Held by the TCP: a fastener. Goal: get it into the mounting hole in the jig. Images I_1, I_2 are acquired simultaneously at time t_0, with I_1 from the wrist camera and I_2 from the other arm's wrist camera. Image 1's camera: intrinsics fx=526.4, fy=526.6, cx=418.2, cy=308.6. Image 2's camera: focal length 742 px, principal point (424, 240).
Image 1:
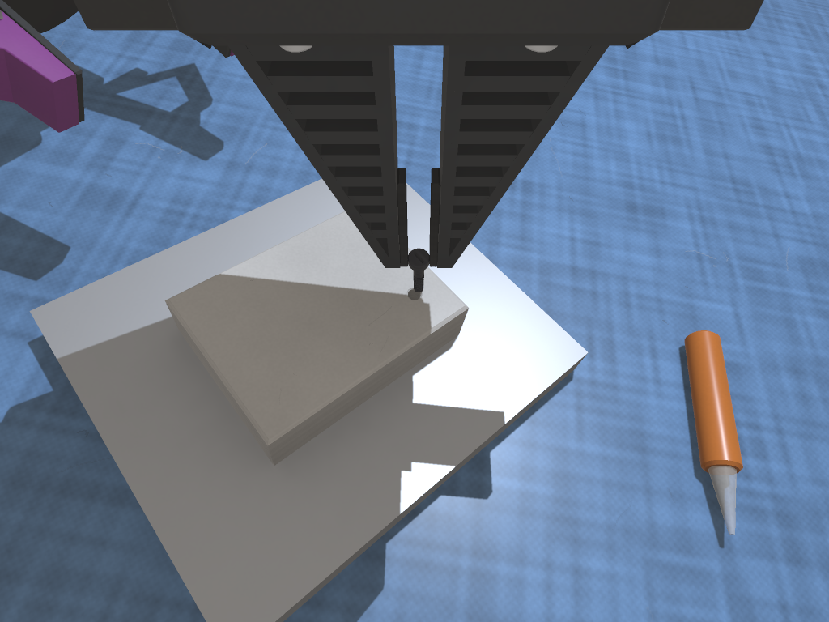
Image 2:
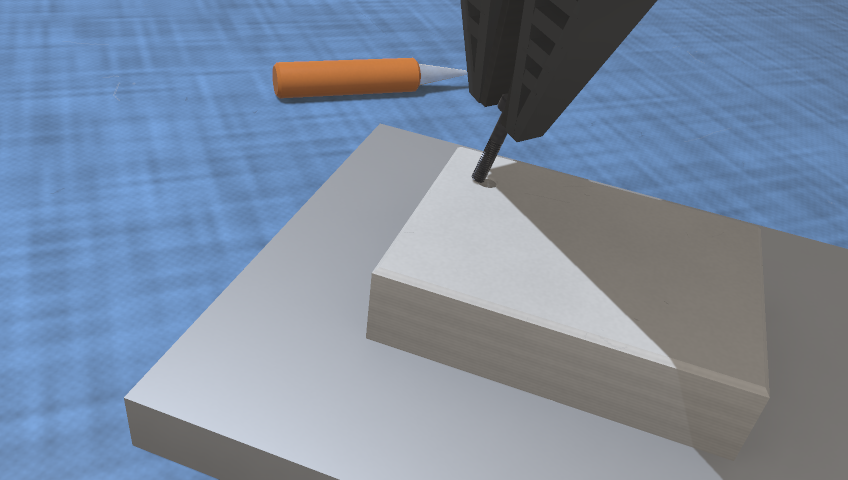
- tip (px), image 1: (418, 288)
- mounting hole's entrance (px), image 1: (414, 293)
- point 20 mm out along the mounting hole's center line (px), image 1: (424, 249)
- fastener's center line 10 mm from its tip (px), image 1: (418, 273)
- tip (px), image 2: (477, 178)
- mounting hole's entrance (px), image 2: (487, 182)
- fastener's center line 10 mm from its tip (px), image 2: (496, 139)
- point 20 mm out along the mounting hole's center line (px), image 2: (504, 94)
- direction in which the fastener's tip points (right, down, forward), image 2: [-0.35, 0.75, 0.56]
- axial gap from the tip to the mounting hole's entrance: 0.5 mm
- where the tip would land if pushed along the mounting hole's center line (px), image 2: (477, 180)
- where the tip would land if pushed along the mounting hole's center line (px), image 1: (418, 289)

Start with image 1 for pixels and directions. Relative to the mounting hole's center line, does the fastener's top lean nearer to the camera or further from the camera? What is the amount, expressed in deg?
13° nearer

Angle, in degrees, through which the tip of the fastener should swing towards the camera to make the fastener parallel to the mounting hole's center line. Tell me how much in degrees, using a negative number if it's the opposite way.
13

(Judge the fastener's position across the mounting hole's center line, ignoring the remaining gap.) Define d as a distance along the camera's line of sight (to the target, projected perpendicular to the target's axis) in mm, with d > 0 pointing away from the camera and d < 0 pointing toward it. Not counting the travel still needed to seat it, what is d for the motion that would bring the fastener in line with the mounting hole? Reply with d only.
-2.0

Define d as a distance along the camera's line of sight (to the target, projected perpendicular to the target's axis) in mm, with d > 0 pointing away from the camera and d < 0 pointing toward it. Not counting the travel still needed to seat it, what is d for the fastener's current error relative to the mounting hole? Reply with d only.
2.0

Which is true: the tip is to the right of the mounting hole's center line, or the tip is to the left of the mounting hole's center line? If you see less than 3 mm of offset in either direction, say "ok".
ok
